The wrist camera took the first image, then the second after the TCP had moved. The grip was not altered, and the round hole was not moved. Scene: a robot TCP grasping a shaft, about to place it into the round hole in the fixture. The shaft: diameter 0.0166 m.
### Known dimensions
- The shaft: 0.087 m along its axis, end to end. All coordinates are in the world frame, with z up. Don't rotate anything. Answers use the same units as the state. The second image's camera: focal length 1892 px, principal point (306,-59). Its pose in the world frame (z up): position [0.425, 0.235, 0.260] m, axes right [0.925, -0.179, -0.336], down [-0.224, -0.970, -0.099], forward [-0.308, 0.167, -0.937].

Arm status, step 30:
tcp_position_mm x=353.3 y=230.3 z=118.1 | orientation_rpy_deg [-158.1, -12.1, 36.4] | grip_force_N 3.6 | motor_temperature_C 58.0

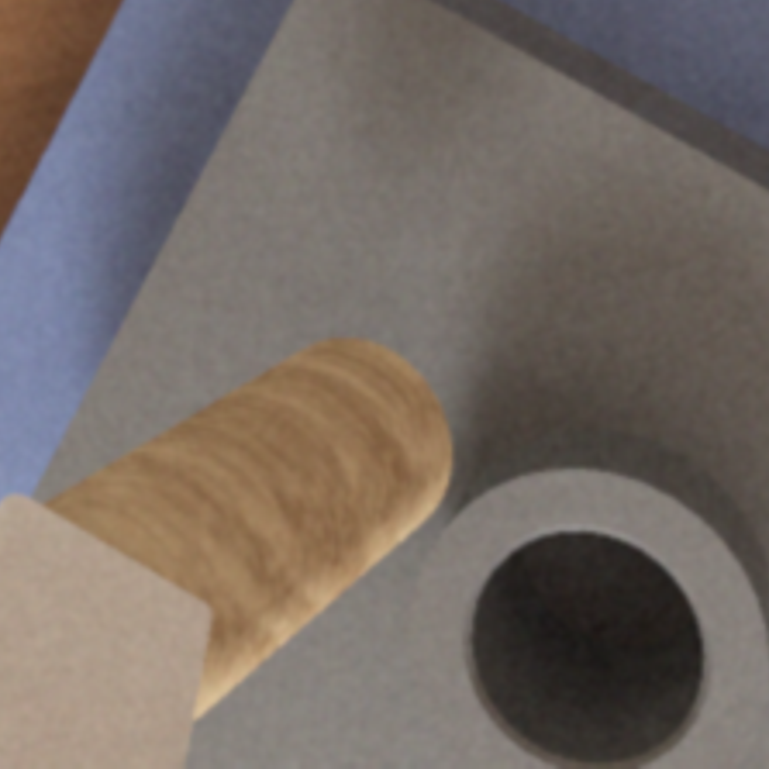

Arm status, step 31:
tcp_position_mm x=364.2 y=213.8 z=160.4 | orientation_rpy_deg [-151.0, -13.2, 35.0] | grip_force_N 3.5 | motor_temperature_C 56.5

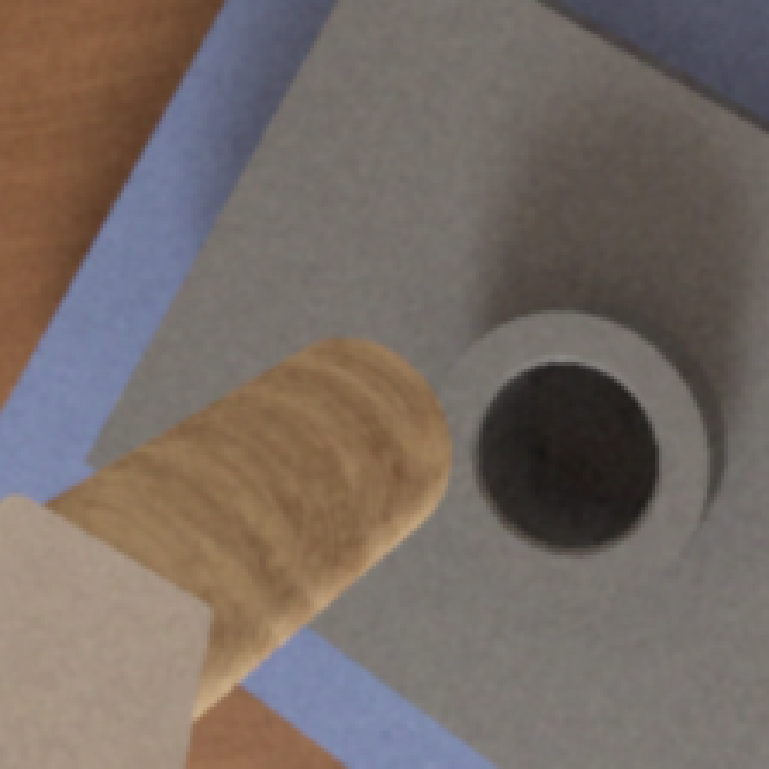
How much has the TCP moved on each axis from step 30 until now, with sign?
x=10.9 y=-16.5 z=42.3

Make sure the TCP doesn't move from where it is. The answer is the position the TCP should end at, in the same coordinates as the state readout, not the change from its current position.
x=364.2 y=213.8 z=160.4
